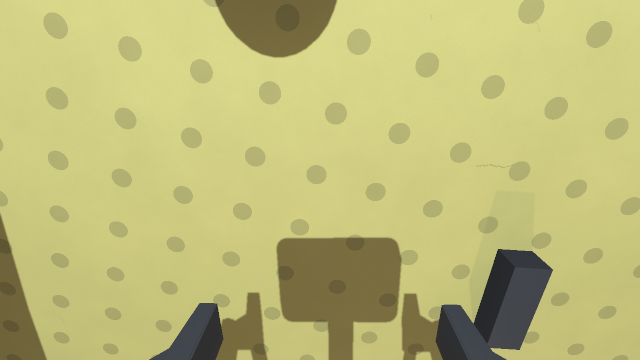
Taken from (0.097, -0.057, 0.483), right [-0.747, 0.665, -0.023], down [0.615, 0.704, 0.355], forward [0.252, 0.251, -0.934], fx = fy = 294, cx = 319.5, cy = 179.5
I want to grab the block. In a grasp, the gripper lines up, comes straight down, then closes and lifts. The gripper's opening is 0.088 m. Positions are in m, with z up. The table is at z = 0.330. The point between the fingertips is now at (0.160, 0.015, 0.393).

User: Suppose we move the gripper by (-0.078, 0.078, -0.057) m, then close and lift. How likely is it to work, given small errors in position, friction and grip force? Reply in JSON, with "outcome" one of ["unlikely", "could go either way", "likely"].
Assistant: {"outcome": "likely"}

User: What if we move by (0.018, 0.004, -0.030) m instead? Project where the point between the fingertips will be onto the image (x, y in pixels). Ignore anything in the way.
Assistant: (306, 297)

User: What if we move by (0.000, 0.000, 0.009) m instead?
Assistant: (328, 341)
